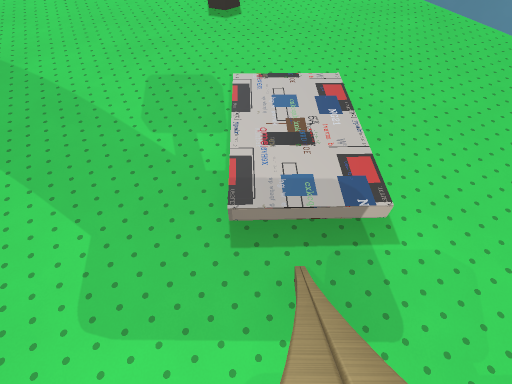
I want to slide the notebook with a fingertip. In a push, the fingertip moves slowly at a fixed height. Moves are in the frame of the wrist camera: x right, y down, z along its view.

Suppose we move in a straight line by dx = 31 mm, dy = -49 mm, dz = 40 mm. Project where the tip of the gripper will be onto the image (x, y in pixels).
(339, 172)

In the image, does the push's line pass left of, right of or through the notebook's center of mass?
Right of it

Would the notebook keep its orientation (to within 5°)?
No.

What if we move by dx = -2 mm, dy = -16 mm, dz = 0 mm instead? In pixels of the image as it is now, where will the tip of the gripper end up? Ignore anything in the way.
(293, 237)

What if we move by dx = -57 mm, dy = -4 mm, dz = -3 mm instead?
(174, 265)
